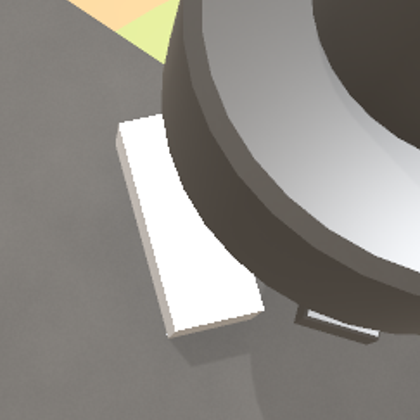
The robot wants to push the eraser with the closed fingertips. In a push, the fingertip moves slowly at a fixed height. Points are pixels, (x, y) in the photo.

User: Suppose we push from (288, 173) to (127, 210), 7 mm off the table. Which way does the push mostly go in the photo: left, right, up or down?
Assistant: left

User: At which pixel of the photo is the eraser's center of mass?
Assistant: (185, 221)

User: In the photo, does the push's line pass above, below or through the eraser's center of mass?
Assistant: Above it

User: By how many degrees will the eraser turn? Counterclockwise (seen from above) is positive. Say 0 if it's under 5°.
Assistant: 52
